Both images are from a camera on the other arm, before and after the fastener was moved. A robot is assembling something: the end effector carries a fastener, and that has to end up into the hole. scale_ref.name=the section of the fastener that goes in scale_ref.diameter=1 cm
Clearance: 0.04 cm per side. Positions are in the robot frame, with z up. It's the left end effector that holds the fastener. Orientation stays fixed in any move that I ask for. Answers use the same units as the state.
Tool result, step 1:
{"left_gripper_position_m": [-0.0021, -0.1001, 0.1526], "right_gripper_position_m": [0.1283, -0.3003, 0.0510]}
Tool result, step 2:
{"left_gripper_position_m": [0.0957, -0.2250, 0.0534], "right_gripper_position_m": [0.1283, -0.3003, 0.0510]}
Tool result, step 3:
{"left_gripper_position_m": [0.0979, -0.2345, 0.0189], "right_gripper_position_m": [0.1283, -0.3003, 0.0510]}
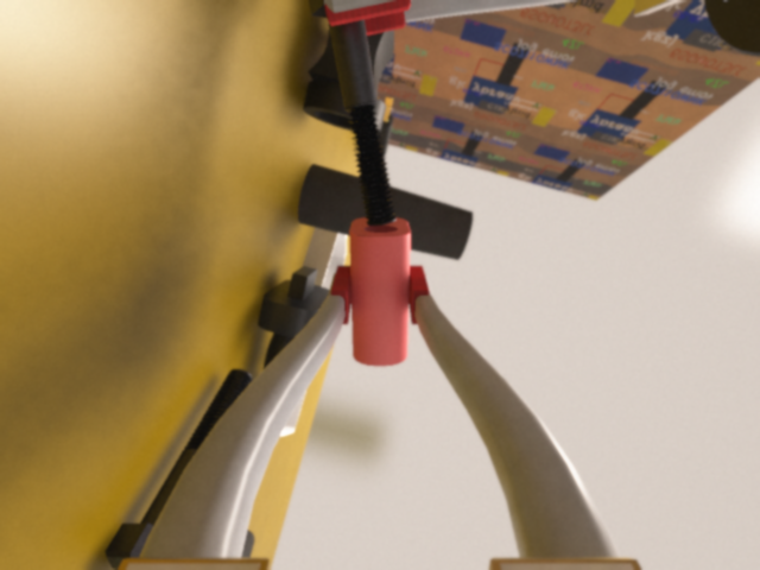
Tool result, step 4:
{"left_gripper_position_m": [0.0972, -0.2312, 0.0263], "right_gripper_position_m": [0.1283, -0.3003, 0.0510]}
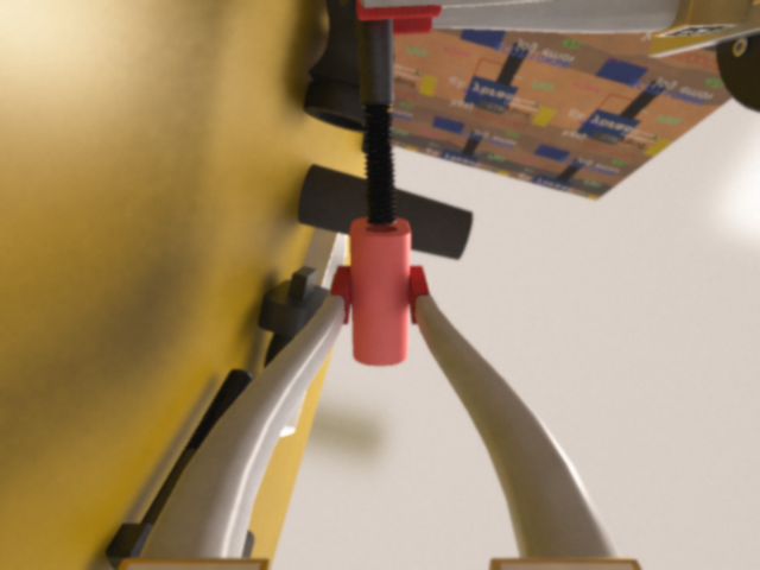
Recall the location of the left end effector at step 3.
[0.0979, -0.2345, 0.0189]

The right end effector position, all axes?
[0.1283, -0.3003, 0.0510]

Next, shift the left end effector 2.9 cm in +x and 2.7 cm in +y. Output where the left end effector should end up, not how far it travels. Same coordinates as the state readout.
[0.1262, -0.2042, 0.0263]
